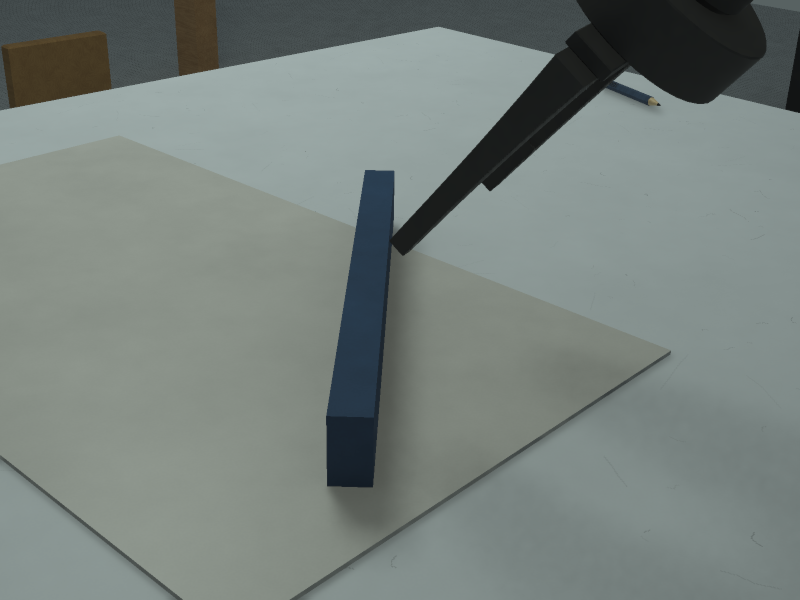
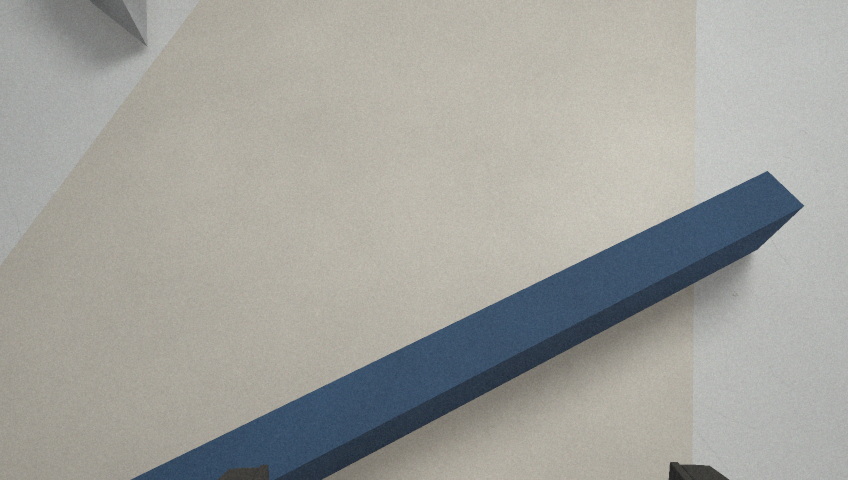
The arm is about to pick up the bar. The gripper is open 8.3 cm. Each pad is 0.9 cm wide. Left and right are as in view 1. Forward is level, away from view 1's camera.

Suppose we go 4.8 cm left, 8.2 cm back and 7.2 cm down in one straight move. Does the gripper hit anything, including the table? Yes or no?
Yes
